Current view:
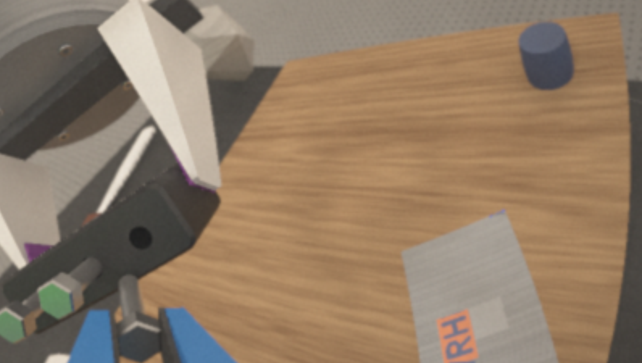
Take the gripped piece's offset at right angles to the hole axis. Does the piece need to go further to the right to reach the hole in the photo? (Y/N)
Y
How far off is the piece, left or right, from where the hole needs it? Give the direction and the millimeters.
2.1 mm left
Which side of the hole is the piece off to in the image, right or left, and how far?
Left, 2.1 mm
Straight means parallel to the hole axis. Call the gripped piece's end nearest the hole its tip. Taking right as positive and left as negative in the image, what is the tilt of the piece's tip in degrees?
-23.8°
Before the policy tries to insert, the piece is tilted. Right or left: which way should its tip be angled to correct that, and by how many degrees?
Right, 23.8 degrees
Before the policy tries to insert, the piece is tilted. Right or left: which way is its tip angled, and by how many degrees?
Left, 23.8 degrees
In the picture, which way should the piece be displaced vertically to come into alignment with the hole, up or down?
Up
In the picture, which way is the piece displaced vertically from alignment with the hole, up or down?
Down
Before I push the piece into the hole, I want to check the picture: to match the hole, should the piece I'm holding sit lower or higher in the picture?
higher
